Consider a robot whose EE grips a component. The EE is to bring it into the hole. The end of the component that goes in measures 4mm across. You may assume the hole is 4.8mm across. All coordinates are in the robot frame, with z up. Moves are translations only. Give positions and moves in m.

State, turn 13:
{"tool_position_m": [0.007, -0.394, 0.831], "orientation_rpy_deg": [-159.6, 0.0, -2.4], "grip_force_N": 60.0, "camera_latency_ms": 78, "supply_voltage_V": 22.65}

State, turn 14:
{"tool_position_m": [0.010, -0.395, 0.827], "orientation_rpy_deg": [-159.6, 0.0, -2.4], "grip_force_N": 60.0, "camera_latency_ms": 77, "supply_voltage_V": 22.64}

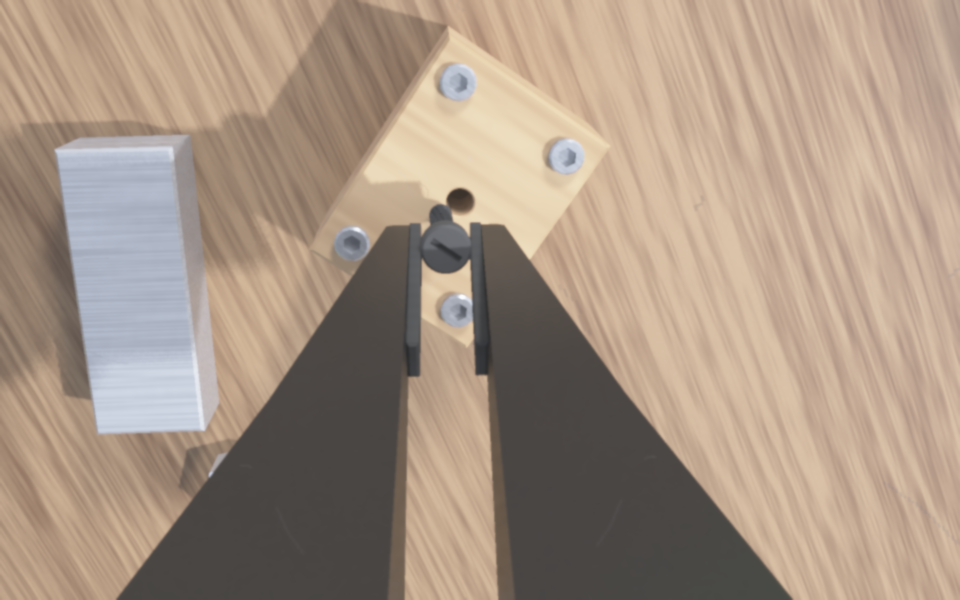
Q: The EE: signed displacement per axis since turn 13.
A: [0.003, -0.001, -0.004]

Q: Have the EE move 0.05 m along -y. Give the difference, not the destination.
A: [0.000, -0.050, 0.000]
